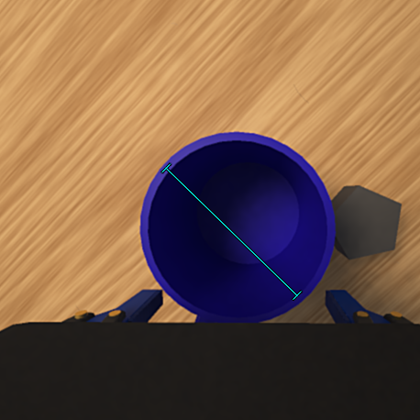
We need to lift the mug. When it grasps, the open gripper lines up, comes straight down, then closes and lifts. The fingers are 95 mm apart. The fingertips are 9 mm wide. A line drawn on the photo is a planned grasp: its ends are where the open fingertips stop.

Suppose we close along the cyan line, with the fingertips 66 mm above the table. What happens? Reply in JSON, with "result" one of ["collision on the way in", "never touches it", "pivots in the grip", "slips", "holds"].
{"result": "holds"}
